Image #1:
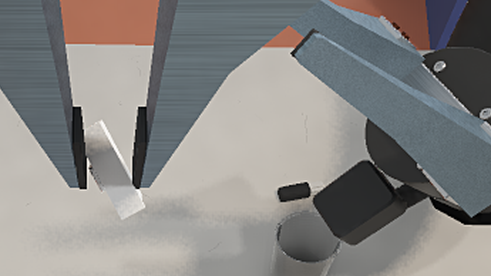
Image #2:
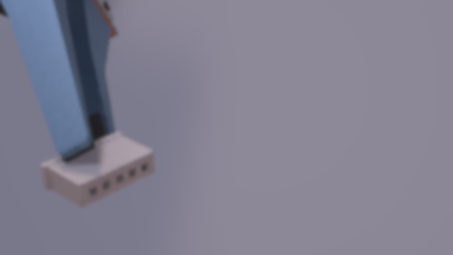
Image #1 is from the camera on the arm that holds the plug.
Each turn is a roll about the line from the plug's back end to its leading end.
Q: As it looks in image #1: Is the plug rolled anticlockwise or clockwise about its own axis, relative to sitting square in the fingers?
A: Anticlockwise
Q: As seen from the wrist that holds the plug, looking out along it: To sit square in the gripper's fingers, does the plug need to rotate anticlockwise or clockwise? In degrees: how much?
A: 29° clockwise
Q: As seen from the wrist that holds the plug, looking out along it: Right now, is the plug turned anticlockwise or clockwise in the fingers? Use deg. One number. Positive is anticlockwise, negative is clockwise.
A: +29
